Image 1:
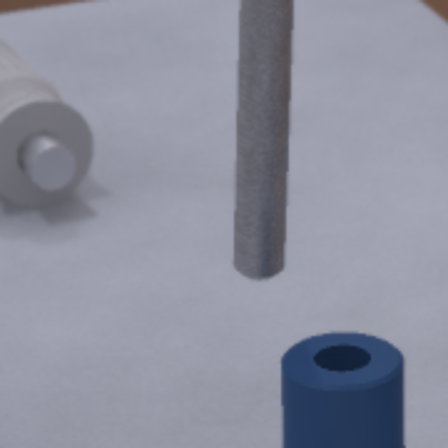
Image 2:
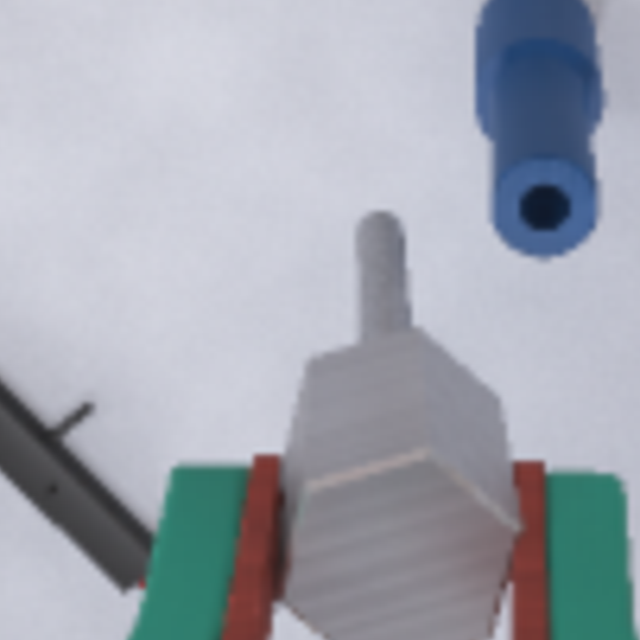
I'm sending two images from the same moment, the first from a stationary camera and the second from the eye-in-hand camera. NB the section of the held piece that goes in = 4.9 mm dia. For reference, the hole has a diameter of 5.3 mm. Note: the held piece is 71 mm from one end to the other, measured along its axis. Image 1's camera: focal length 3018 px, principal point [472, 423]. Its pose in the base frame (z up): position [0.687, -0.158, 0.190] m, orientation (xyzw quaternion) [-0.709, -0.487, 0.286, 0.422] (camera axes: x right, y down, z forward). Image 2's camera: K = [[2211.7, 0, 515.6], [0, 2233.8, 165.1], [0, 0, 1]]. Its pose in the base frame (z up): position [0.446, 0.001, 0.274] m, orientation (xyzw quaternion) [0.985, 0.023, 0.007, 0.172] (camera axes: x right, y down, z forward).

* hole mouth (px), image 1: [342, 358]
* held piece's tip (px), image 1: [258, 272]
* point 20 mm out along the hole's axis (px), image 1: [339, 157]
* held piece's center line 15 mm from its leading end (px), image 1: [263, 131]
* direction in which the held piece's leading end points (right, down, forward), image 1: [-0.06, 0.85, 0.53]
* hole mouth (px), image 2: [544, 207]
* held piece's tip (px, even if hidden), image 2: [379, 230]
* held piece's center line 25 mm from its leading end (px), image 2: [385, 323]
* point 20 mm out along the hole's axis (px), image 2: [548, 284]
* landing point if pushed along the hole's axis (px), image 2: [380, 225]
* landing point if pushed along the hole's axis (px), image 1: [259, 286]
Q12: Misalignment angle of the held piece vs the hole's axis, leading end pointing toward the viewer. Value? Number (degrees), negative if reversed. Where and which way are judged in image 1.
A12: -3
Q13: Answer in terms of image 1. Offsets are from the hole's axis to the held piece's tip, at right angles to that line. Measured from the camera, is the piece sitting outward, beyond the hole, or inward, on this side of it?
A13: Outward
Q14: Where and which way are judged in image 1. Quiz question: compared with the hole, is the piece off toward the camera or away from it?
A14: Away from it
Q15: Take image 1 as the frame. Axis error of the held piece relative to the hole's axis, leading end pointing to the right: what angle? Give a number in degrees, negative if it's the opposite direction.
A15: -3
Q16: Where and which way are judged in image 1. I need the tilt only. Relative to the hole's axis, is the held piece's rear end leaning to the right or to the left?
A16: right
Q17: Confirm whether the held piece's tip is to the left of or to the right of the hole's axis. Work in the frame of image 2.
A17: left
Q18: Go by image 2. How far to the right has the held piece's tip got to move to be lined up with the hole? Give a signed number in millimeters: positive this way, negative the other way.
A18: 16.8
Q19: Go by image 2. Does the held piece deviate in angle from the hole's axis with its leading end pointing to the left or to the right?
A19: left
